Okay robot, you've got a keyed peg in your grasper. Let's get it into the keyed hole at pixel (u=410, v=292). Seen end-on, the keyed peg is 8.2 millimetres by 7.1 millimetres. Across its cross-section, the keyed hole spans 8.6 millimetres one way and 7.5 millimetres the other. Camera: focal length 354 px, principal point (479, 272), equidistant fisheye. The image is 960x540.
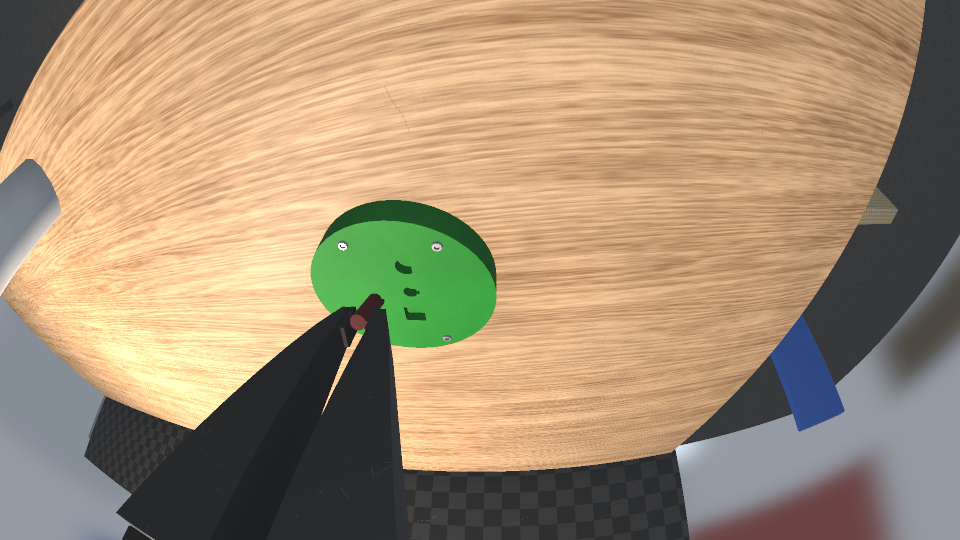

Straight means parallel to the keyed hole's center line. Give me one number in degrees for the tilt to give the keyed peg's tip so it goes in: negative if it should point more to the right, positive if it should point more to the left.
+9°

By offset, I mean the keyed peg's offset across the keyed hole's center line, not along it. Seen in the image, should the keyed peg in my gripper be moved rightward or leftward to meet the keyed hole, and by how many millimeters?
Rightward, 16.2 mm

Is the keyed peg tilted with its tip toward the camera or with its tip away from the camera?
It's tilted 27° with its tip away from the camera.

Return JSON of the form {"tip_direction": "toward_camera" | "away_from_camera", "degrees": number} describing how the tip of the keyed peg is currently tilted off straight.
{"tip_direction": "away_from_camera", "degrees": 27}

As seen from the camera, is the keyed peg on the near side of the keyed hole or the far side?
near

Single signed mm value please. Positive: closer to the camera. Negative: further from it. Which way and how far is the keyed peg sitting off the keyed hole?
9.1

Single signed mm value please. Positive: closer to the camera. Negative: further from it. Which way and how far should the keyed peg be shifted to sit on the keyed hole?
-9.1
